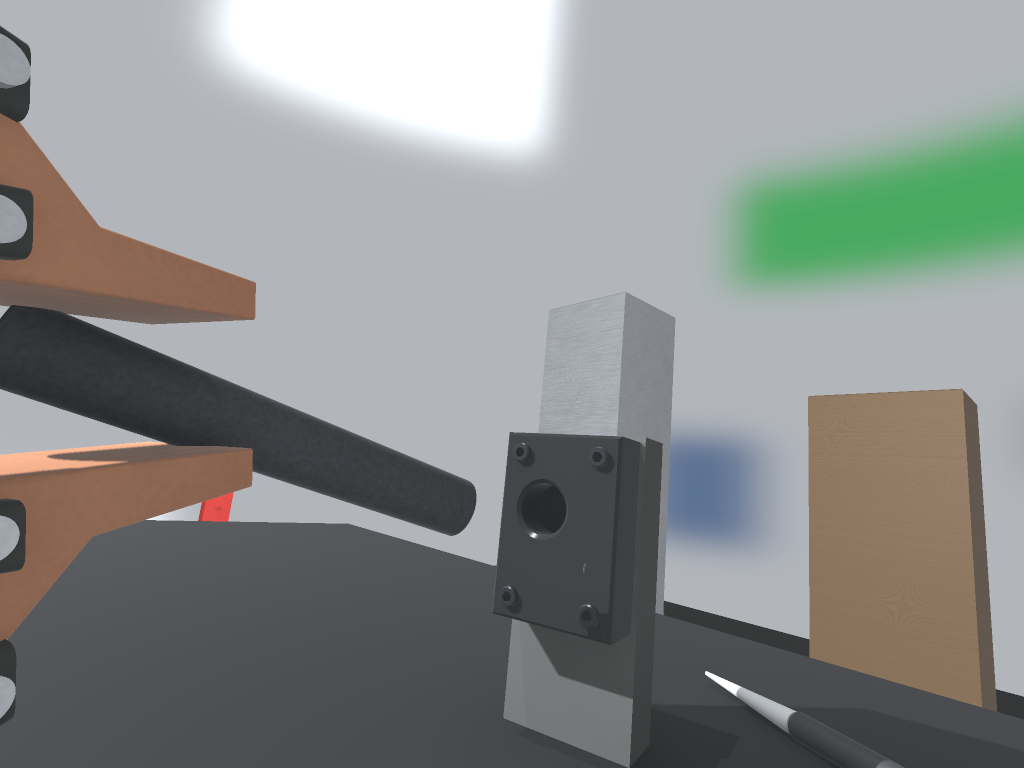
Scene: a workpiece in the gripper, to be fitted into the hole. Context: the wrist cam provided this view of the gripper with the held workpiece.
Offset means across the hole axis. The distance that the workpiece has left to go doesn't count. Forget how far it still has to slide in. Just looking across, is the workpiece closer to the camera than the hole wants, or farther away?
farther away
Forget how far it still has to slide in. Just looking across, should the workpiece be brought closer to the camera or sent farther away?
closer
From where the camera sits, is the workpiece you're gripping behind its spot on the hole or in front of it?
Behind
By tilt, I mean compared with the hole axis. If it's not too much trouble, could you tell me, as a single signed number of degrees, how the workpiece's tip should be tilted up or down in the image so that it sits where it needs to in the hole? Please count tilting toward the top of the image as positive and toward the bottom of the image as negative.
+15°
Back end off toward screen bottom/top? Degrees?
Toward screen top, 15°
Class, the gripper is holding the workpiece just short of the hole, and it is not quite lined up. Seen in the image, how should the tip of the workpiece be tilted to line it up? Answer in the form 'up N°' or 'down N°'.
up 15°
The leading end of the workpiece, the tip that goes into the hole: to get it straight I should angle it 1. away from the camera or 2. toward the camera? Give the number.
1
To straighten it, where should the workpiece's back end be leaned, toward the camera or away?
It should be leaned toward the camera.
